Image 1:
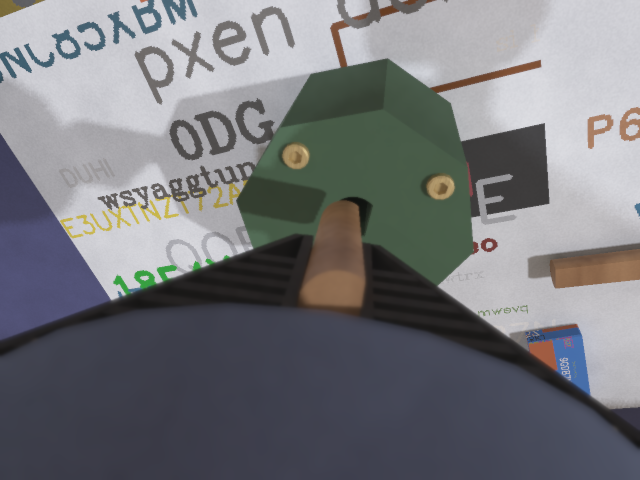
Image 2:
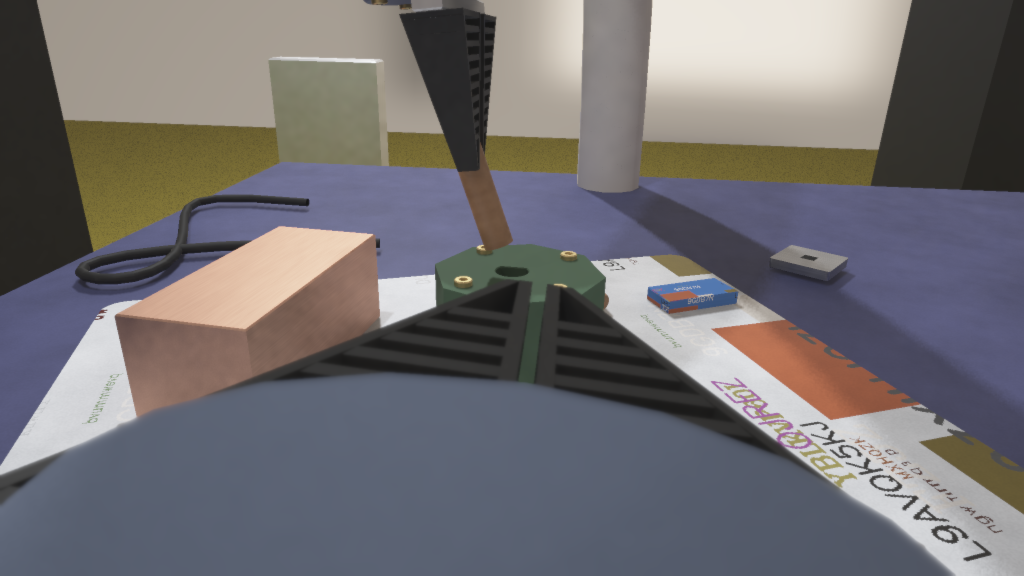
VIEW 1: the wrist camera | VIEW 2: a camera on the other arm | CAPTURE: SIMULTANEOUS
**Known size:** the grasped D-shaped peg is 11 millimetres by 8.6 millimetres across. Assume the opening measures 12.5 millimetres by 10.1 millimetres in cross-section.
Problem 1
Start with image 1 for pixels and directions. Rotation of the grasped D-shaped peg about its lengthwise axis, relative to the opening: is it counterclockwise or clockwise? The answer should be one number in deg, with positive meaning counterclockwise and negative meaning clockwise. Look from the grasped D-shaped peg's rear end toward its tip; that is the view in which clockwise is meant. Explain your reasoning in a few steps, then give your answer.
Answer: Across its tip, its midline runs from x=325, y=220 to x=360, y=224
Matched to the opening, that would run from x=325, y=218 to x=360, y=226
So it's rolled about 4° counterclockwise
Final answer: 4

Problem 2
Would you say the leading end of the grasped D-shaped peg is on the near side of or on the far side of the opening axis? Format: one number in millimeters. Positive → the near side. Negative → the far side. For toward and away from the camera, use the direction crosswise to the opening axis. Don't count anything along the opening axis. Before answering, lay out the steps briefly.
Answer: Image 1: tip at x=342, y=222, opening at x=353, y=217
Image 2: tip at x=499, y=244, opening at x=512, y=270
Let g be the gap along the axis, d the offset away from image 1's camera, and s the offset to the right in image 1
s ≈ -2.4 mm
In image 1 it looks 1.5 mm out along the axis: 0.52 g + 0.86 d + 0.02 s = 1.5
In image 2 it looks 9.5 mm out along the axis: 0.94 g - 0.04 d + 0.35 s = 9.5
Solving: g = 10.8 mm, d = -4.7 mm
Final answer: 4.7

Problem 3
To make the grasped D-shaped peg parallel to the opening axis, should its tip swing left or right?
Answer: Right

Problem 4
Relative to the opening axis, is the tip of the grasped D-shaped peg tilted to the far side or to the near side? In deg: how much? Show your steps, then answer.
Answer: If it were straight, the grasped D-shaped peg would be seen about 32° from end-on
It's seen about 12° from end-on
Its rear end leans 32 - 12 = 20° to the near side, so its tip points to the far side
Final answer: 20° to the far side
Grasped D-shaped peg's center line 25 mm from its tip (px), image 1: x=341, y=250
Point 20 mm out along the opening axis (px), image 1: x=346, y=261
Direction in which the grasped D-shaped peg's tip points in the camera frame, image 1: [0.06, -0.25, 0.96]
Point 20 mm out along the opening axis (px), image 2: x=513, y=219
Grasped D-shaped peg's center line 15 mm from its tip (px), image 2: x=485, y=206
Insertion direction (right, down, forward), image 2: [-0.02, 0.93, 0.38]
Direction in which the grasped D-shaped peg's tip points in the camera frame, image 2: [0.31, 0.91, 0.29]
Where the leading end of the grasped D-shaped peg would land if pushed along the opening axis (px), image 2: x=498, y=272
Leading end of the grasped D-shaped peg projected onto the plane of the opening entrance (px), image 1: x=346, y=201

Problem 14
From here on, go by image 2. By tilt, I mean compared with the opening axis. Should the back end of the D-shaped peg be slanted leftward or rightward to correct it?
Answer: It should be slanted rightward.

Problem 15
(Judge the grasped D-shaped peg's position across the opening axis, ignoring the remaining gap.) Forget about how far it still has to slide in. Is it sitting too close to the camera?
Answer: Yes

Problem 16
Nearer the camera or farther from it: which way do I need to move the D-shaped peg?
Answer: Farther from it.
